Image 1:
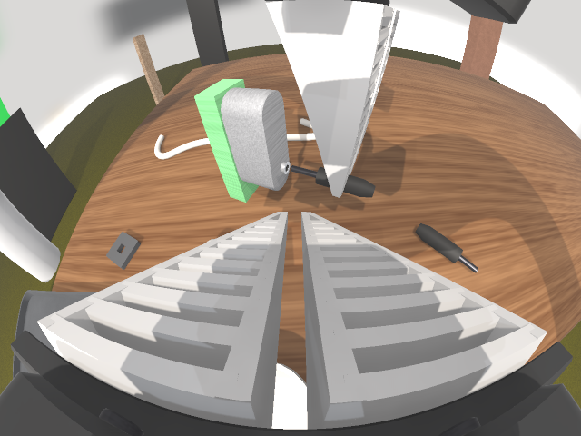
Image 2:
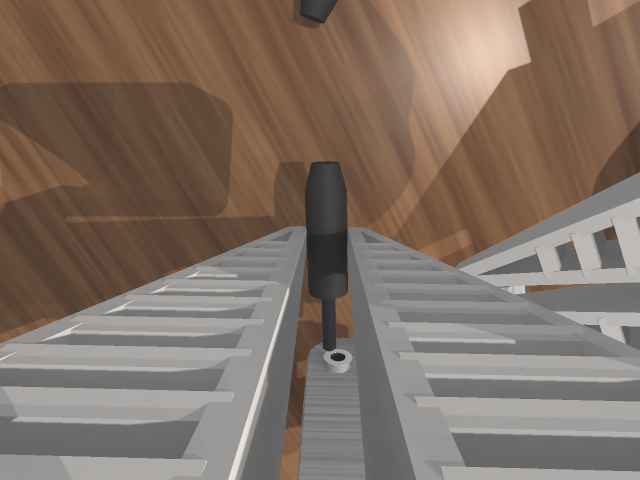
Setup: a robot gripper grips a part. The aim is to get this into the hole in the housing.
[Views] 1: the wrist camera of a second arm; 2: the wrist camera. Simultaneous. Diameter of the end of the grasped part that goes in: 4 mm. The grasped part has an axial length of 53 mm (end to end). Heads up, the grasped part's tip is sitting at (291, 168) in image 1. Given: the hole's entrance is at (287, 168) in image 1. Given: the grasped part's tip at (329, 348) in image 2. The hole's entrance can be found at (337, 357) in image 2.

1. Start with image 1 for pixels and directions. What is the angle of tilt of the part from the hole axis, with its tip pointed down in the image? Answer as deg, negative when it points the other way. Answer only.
1
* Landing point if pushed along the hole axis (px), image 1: (288, 167)
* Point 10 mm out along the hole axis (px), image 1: (301, 172)

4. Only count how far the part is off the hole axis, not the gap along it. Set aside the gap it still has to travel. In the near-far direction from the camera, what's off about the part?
It's too far from the camera.
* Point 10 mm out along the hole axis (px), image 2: (338, 325)

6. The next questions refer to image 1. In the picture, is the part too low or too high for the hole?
It's too high in the picture.

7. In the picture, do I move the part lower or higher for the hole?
Move it lower in the picture.
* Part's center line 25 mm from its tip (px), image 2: (327, 267)

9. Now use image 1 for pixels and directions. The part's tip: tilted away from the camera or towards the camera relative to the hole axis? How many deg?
2° towards

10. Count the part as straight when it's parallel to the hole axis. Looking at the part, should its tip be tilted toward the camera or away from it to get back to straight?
away
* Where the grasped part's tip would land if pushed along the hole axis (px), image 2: (329, 353)
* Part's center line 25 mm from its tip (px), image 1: (329, 178)
